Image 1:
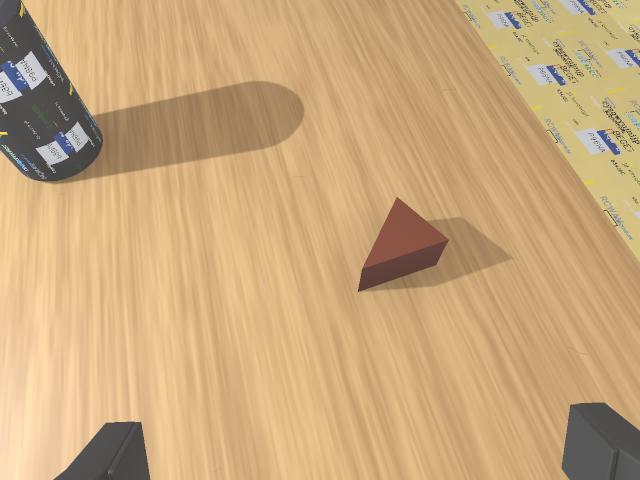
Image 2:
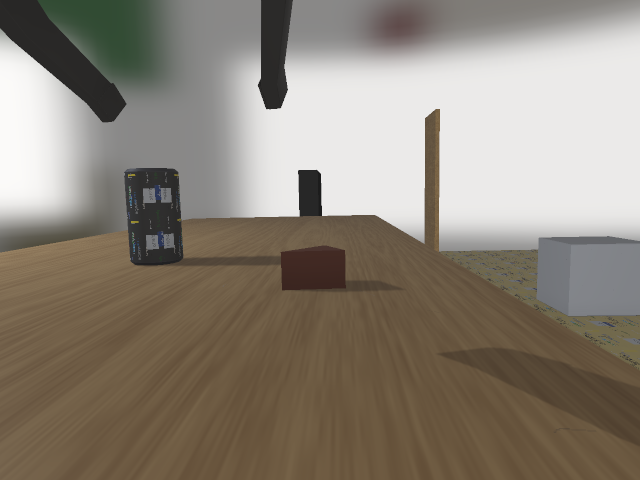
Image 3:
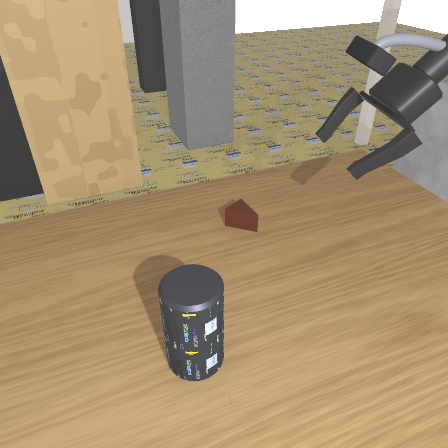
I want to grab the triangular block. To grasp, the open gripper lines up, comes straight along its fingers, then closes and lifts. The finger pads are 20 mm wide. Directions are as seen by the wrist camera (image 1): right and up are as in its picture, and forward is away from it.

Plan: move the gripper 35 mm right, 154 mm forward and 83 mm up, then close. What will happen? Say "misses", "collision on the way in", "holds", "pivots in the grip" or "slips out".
misses

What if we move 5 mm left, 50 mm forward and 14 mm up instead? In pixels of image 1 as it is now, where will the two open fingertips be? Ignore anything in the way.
[186, 350] and [478, 338]

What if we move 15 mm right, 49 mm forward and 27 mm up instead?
[238, 316] and [531, 305]

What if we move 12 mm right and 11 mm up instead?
[194, 412] and [612, 395]

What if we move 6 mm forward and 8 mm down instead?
[156, 470] and [552, 453]

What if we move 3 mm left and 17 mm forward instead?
[159, 426] and [524, 411]
